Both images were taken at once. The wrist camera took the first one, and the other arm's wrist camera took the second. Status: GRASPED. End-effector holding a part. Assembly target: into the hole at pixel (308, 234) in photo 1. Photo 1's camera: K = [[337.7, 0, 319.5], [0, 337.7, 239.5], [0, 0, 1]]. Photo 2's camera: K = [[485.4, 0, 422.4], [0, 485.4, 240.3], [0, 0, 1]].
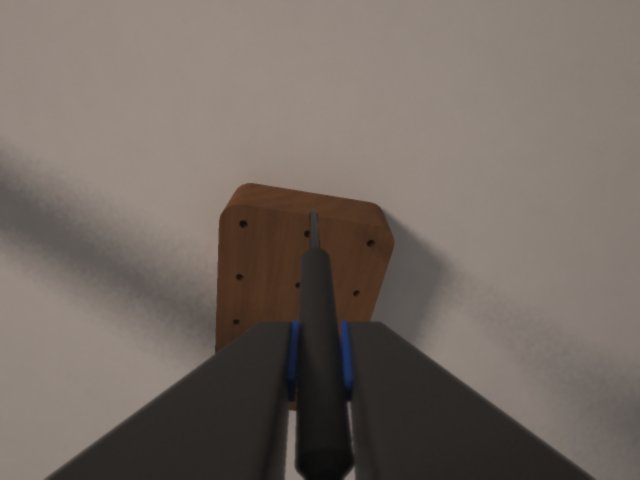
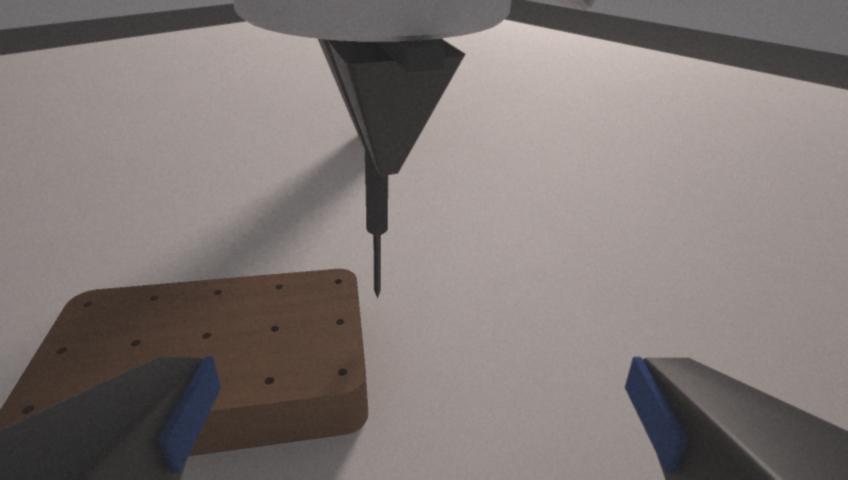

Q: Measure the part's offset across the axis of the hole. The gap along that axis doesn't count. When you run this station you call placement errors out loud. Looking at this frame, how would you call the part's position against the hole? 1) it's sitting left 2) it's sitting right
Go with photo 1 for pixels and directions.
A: 2
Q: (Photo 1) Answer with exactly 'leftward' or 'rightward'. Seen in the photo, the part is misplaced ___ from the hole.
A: rightward
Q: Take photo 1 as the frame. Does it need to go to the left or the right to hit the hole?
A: left
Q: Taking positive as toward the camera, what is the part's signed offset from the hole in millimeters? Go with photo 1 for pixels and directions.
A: +17.9 mm
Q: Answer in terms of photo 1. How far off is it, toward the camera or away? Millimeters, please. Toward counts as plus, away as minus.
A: +17.9 mm
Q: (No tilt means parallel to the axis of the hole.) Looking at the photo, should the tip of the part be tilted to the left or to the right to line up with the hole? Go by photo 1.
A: To the right.
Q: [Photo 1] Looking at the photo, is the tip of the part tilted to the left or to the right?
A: To the left.
